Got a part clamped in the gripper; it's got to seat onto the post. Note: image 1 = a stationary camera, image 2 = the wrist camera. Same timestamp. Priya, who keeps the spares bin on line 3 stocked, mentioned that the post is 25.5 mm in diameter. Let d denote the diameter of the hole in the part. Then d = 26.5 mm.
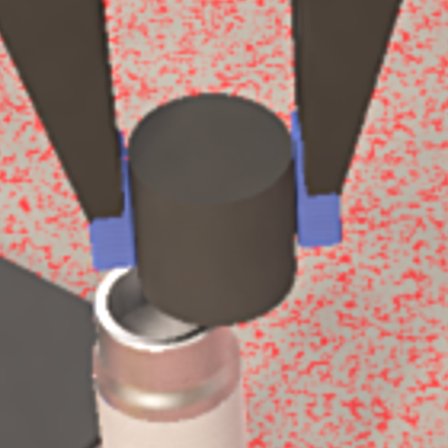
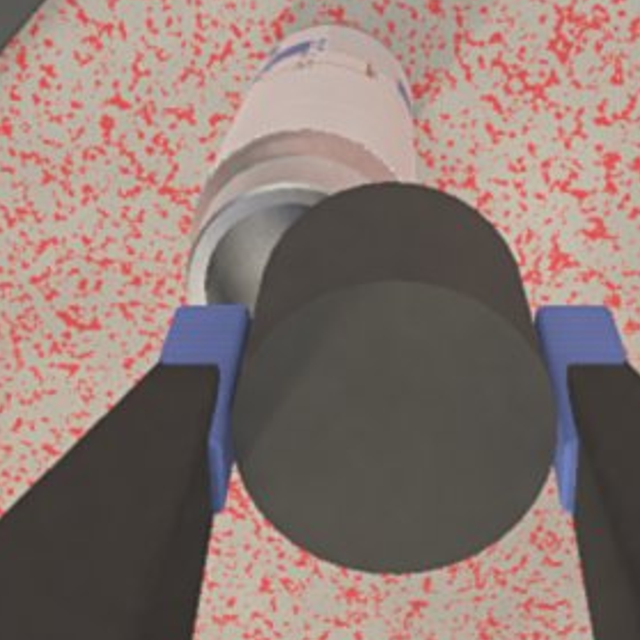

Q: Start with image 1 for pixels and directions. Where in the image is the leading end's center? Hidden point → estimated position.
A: [217, 271]

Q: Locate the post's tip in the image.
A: [160, 299]

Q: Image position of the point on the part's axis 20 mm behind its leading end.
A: [212, 193]

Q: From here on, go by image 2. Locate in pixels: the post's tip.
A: [294, 290]

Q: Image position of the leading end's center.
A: [391, 310]

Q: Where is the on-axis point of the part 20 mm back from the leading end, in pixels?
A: [393, 384]

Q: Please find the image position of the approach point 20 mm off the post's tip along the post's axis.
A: [281, 358]

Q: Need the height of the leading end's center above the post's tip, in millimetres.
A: 5.8

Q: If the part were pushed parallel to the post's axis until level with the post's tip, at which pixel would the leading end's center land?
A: [391, 292]

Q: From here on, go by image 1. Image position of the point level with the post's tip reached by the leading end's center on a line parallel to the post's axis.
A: [219, 293]

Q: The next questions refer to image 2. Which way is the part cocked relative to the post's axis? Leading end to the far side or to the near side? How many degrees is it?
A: 0.2° to the near side

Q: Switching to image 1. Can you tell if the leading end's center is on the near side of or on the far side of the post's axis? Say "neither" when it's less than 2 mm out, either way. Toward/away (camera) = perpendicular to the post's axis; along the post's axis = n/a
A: neither
